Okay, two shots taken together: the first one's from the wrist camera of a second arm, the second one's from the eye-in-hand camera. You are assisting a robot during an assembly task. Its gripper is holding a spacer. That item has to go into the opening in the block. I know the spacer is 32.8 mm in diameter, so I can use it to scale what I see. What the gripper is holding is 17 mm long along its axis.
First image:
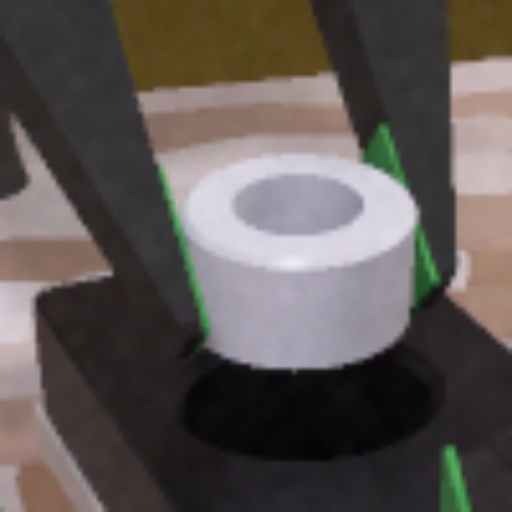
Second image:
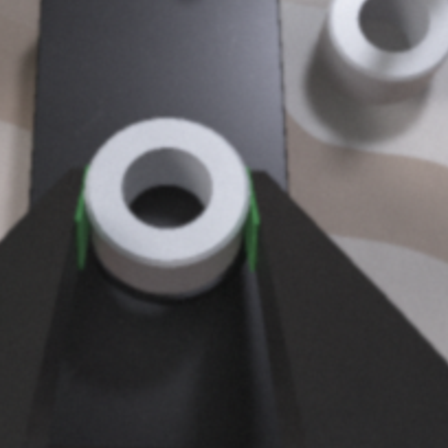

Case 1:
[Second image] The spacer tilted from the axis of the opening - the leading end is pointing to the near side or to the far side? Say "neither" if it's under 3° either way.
Near side

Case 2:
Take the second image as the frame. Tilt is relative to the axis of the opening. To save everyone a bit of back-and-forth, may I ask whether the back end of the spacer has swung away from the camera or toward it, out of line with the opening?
Away

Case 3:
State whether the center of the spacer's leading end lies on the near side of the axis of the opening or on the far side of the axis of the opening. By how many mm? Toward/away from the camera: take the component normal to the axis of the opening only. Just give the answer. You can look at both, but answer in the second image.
Near side, 4.4 mm

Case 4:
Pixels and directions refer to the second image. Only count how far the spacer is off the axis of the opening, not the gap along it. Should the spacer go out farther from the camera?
Yes

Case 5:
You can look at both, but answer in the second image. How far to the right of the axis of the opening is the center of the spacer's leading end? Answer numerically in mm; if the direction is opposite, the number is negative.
-0.3

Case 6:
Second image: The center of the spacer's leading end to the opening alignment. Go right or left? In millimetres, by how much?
Right, 0.3 mm

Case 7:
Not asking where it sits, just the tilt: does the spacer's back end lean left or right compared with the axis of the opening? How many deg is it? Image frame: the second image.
Left, 0.4°
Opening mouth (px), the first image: x=305, y=390
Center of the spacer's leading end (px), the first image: x=295, y=308
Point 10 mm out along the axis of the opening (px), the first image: x=304, y=328
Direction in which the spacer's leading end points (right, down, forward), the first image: [0.05, 0.79, 0.61]
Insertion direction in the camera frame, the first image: [0.08, 0.84, 0.54]
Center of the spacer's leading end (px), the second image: x=166, y=221
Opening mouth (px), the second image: x=168, y=219
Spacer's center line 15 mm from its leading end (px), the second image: x=166, y=191
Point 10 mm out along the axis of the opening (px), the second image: x=168, y=204
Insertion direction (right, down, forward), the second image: [0.05, 0.33, 0.94]
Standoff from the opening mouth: 11.2 mm
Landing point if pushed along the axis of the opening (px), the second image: x=166, y=237
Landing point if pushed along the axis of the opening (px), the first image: x=297, y=377
